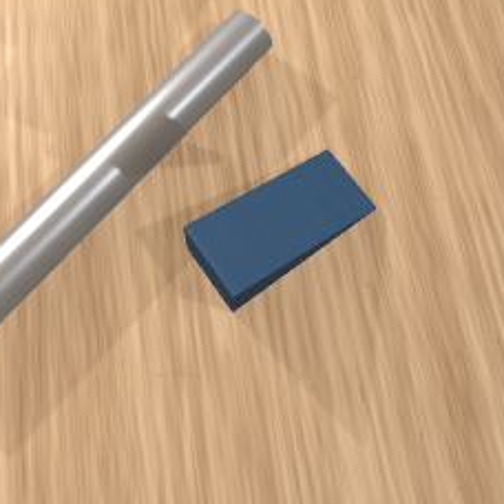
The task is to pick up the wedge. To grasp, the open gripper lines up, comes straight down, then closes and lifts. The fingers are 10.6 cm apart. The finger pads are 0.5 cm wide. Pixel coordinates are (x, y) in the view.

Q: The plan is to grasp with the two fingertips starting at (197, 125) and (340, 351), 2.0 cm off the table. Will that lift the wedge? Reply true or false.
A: true
